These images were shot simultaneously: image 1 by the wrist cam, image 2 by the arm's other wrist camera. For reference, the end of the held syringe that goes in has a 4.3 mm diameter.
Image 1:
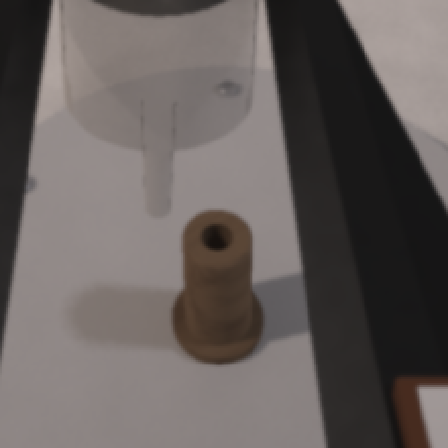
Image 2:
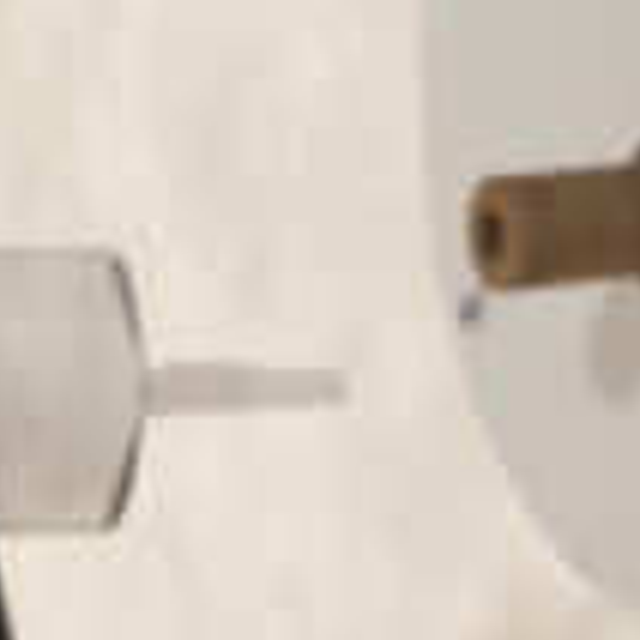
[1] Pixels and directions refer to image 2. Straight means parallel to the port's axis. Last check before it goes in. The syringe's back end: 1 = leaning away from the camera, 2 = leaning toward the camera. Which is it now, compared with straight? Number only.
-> 1
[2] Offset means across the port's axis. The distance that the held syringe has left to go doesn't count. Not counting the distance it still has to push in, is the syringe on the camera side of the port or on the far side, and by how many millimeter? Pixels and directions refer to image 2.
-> On the camera side, 0.9 mm.
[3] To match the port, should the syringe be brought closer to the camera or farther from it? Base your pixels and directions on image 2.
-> Farther
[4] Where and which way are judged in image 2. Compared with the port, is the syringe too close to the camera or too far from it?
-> Too close
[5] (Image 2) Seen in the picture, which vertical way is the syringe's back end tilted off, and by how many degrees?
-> Up, 5°
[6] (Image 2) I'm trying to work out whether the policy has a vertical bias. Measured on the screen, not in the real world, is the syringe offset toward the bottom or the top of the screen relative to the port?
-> Bottom
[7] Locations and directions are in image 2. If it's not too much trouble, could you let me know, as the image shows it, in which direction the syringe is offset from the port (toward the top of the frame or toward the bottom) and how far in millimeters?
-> Toward the bottom of the frame, 11.7 mm
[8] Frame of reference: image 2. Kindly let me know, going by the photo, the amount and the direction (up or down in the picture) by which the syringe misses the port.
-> Down, 11.7 mm
